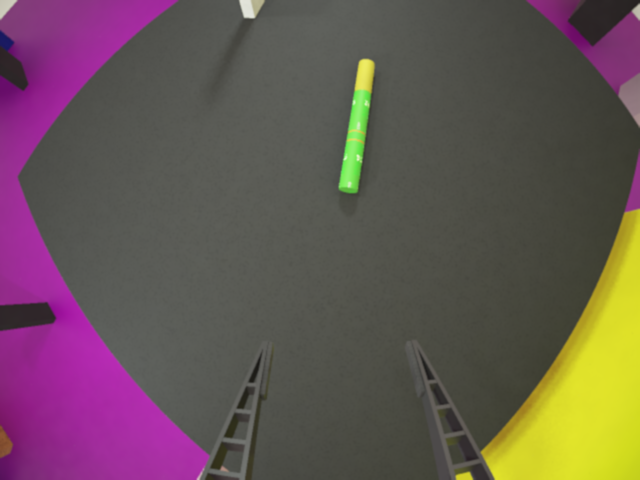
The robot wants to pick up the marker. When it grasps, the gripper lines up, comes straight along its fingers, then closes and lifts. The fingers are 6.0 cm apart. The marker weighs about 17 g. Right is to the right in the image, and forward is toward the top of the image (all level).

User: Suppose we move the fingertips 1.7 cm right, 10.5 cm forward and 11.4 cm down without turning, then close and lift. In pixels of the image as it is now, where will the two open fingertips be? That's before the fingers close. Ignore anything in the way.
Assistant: [315, 187] and [384, 189]

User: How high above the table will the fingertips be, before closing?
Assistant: 0.8 cm

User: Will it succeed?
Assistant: Yes

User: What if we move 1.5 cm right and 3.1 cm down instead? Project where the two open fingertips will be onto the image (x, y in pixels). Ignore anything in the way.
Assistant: [309, 332] and [415, 329]

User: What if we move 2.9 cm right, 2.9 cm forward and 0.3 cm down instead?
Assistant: [338, 280] and [460, 278]

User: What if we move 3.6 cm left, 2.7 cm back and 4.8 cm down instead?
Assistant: [230, 365] and [325, 369]

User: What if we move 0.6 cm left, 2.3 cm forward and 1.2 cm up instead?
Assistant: [254, 295] and [401, 296]

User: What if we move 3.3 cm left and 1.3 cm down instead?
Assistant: [214, 335] and [333, 340]

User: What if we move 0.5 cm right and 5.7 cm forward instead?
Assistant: [284, 218] and [414, 220]

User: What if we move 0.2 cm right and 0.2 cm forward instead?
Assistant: [278, 341] and [410, 340]
